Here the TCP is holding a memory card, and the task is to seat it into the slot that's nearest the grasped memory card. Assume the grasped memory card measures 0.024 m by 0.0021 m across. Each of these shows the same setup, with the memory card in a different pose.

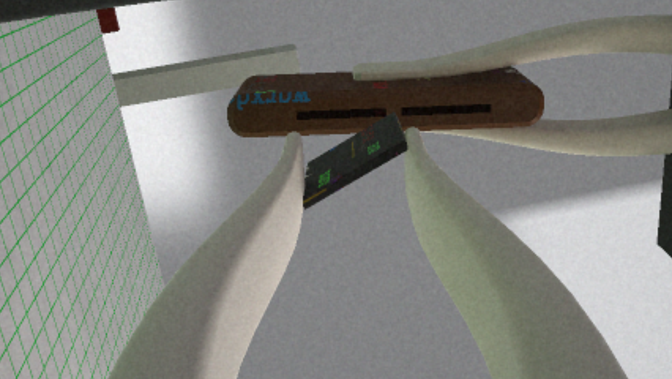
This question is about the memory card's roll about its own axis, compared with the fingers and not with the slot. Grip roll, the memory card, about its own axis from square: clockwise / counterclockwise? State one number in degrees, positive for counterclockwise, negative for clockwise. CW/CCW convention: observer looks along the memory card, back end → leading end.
+29

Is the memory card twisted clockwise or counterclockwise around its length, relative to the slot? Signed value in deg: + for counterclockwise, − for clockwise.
+29
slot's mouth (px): (341, 114)
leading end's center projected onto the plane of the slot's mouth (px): (352, 116)
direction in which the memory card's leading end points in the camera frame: [-0.01, -0.23, 0.97]

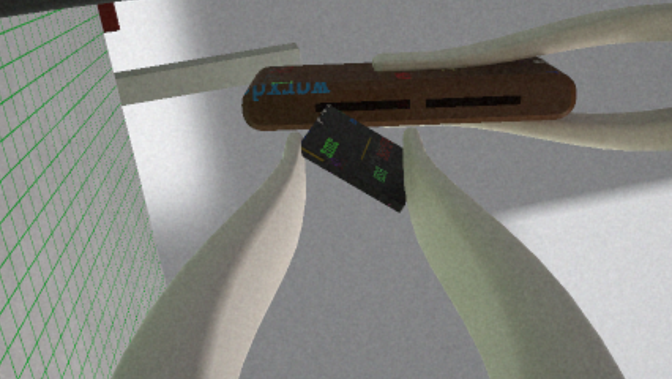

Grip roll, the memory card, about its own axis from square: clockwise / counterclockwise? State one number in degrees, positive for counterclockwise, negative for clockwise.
-31

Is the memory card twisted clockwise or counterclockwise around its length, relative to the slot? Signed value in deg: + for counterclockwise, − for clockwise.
-32
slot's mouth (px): (362, 106)
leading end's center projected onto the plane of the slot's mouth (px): (367, 118)
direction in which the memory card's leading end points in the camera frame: [0.15, -0.30, 0.94]

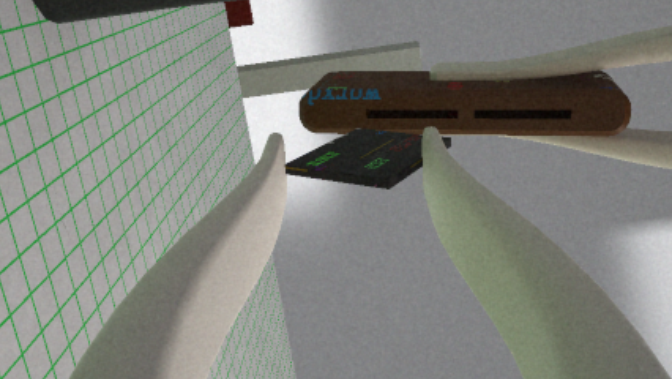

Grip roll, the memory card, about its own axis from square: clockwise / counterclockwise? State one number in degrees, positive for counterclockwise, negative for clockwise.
0

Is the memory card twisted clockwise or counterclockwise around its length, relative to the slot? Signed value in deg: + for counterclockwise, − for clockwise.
0
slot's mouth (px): (411, 113)
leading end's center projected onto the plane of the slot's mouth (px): (411, 113)
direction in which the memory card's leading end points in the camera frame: [0.49, -0.26, 0.83]
